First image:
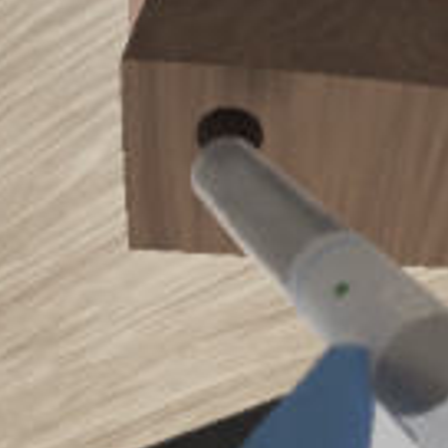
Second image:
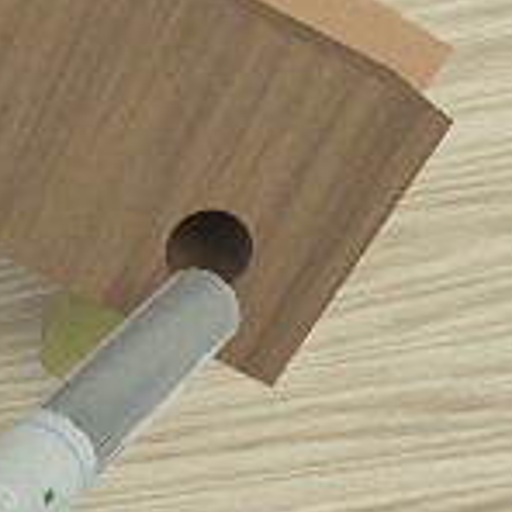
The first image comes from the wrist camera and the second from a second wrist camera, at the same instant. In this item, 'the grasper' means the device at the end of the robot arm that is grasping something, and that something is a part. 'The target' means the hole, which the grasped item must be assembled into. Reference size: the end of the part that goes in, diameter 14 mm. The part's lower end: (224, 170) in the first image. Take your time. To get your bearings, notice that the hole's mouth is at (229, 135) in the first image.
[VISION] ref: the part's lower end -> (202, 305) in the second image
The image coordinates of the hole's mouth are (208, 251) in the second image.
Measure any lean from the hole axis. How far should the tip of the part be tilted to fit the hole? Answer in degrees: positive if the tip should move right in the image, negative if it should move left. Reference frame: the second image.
-29°
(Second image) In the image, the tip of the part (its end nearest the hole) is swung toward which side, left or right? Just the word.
right
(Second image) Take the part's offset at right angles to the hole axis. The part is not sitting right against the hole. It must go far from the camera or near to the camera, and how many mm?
Near to the camera, by 3.2 mm.
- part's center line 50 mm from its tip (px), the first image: (336, 280)
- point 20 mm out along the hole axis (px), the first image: (222, 194)
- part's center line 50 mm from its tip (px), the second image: (49, 456)
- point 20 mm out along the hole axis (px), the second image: (216, 288)
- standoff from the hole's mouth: 17.6 mm
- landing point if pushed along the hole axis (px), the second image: (196, 272)
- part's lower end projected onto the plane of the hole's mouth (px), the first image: (230, 119)
